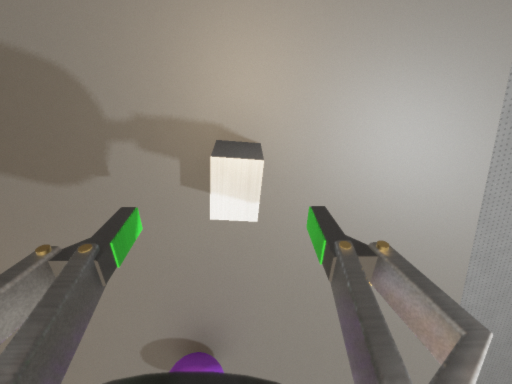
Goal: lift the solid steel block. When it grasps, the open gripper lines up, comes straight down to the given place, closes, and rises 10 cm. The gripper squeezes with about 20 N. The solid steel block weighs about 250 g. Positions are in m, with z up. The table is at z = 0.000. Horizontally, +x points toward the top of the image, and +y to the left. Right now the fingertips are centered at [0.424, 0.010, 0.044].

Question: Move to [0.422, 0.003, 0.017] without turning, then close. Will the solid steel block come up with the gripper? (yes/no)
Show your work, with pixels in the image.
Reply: Open fingertips: [168, 195] and [308, 194]
Their height above the table: 0.017 m
Way in: clear.
The fingers overlap it by 0.014 m from their tips.
Width at the pads: 0.027 m
Once gripped, the pads press on it head-on.
Weight: about 250 g
Center of mass: [236, 179], 0.010 m horizontally from the middle of where it's gripped
The pads can hold that.
Answer: yes
